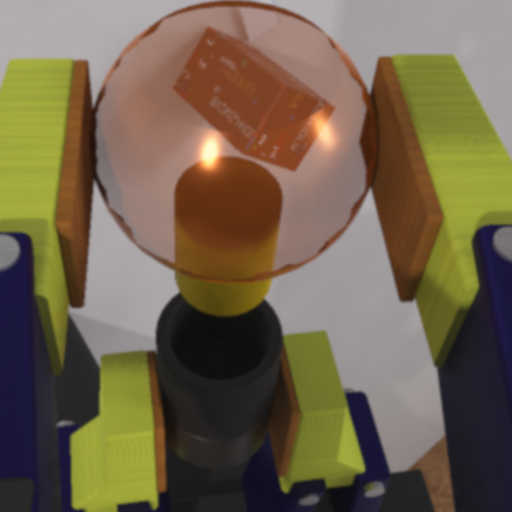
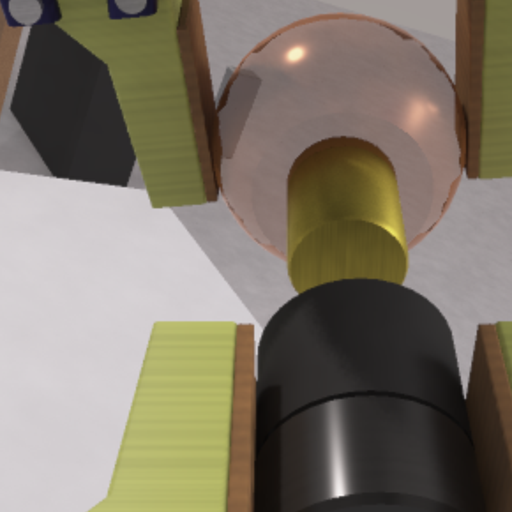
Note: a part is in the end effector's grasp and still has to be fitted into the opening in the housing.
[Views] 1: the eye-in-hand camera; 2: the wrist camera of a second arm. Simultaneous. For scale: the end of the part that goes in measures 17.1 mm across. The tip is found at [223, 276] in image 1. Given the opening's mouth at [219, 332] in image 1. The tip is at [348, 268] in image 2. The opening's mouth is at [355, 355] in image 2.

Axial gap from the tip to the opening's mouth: 19 mm
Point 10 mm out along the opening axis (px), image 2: [351, 306]
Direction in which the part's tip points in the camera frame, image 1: [0.00, 0.71, 0.70]
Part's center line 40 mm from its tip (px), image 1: [234, 110]
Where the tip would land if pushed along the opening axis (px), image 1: [219, 332]
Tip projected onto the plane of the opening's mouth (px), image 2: [355, 355]
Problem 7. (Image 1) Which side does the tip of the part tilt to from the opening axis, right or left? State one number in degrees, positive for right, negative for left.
0.0
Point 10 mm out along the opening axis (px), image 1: [221, 303]
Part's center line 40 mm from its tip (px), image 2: [336, 129]
